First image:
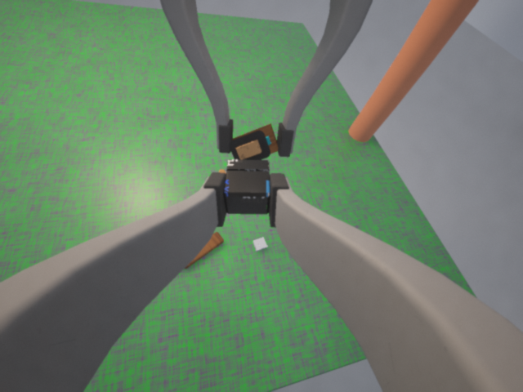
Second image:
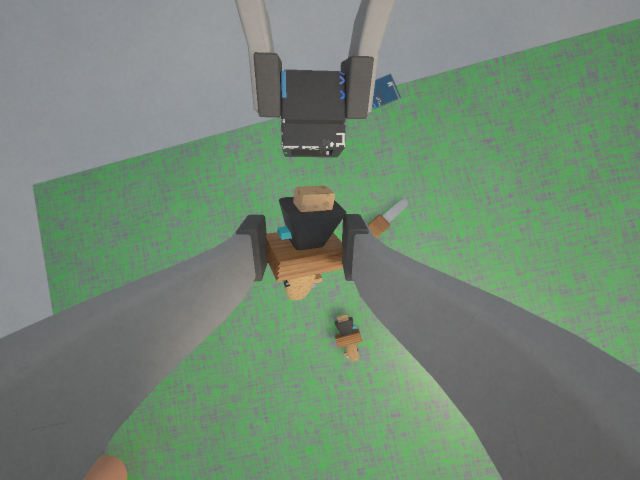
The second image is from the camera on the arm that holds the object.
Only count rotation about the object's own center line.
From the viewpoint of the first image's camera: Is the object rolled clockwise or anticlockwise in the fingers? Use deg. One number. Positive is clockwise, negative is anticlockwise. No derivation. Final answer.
-25
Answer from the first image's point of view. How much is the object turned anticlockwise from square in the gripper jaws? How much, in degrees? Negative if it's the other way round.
25
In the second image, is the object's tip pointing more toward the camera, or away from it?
toward
